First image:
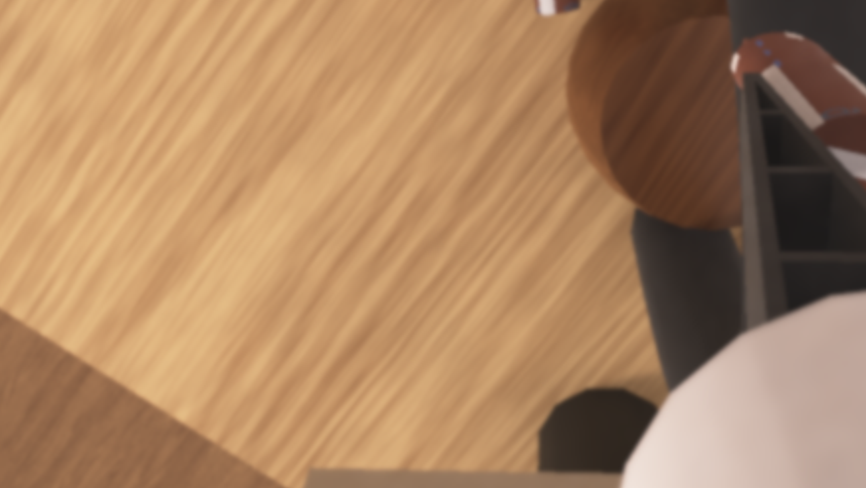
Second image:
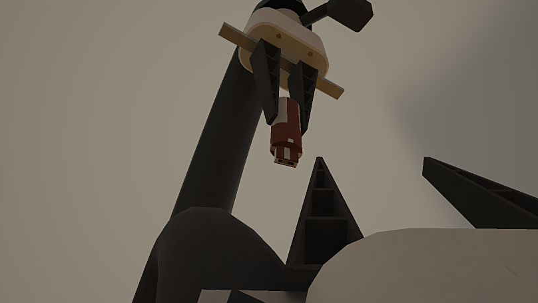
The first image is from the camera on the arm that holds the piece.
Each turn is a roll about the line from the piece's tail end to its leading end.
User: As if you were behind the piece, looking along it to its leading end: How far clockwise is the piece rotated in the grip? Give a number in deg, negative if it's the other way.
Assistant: 13.5
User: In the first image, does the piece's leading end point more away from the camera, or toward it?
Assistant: Away
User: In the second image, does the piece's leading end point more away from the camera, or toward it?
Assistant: Toward
